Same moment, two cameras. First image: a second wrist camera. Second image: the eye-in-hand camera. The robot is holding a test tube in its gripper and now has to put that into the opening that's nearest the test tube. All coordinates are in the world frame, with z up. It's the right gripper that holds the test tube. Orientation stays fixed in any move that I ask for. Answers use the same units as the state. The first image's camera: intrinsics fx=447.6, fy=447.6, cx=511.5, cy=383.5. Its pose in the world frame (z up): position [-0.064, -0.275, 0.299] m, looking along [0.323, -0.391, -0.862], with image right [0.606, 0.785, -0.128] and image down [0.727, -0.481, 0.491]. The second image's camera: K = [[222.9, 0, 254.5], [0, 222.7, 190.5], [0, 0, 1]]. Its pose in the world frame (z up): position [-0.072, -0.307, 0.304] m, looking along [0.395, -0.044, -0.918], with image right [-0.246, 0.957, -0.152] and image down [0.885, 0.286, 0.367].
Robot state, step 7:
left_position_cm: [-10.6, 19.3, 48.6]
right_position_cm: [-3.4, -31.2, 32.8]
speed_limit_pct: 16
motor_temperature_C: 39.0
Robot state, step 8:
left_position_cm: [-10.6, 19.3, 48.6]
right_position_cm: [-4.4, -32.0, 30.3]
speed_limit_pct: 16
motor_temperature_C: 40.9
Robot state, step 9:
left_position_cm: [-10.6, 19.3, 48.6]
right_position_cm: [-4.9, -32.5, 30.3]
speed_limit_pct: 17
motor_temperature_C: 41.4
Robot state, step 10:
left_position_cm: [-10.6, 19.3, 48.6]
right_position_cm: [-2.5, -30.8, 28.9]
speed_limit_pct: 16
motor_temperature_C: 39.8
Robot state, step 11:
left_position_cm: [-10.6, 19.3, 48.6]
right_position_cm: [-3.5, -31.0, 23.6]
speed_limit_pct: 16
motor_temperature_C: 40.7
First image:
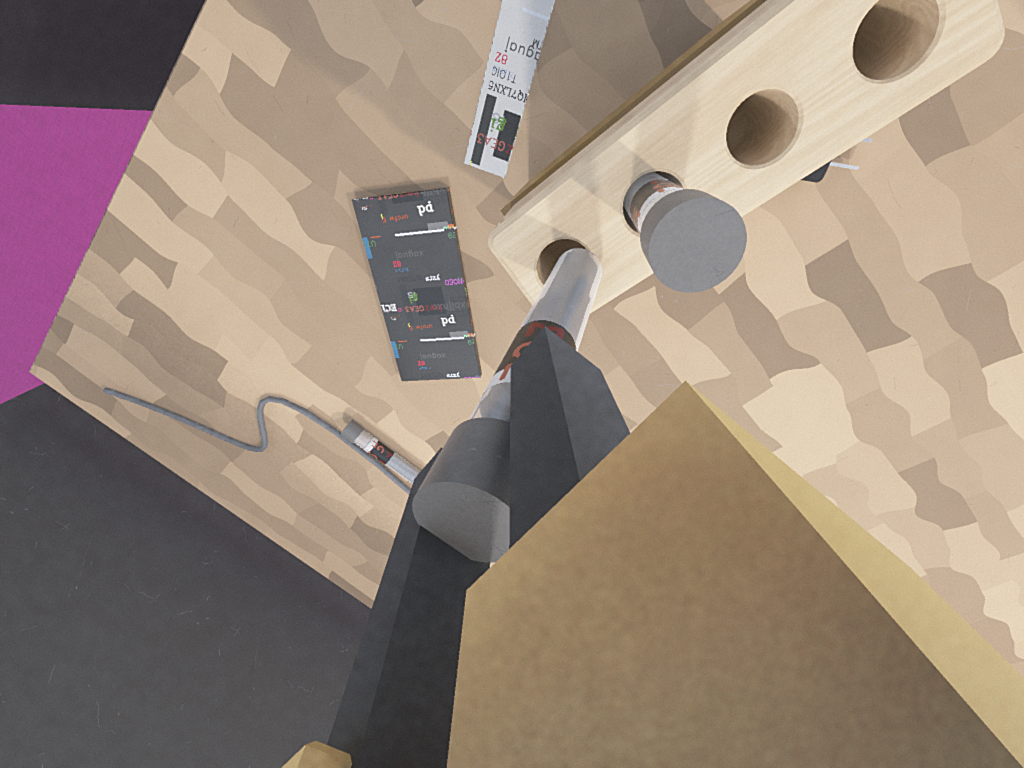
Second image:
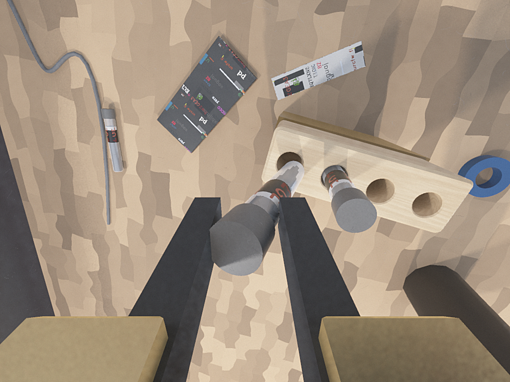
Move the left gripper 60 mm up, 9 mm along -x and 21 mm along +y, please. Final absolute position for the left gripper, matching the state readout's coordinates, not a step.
[-11.5, 21.4, 54.6]
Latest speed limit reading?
16%
